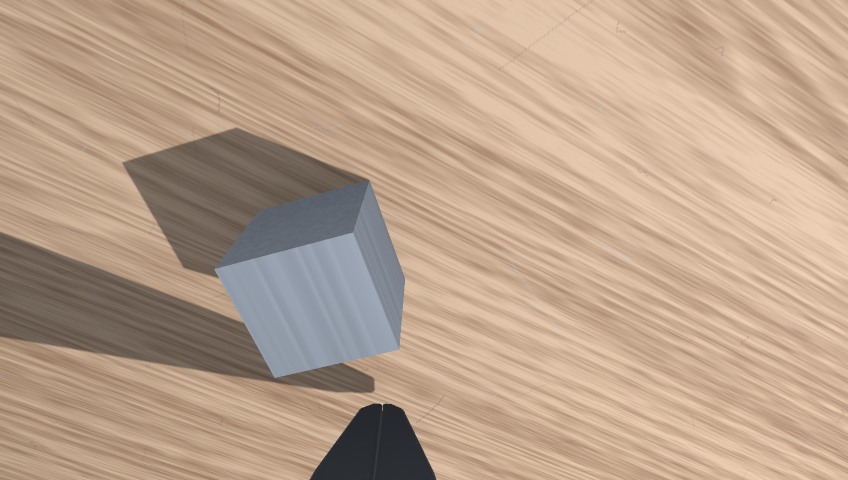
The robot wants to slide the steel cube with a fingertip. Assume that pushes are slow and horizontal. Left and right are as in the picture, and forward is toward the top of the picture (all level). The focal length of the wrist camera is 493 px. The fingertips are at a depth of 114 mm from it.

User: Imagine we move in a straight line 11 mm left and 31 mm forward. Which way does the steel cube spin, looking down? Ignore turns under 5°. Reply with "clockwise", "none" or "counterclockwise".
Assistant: clockwise

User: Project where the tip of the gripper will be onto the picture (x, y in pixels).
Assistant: (320, 295)

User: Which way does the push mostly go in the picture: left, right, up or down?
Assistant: up

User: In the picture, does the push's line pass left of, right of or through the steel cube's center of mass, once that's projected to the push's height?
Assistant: Left of it
